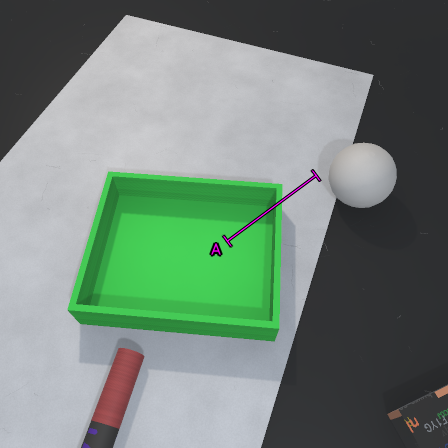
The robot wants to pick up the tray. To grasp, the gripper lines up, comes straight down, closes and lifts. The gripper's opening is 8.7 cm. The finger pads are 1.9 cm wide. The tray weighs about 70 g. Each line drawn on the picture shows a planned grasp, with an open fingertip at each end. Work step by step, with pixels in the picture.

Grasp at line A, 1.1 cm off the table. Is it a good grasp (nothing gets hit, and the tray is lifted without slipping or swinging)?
Open fingertips: [227, 241] and [316, 175]
Way in: a finger hits the ball at [339, 156].
Answer: No
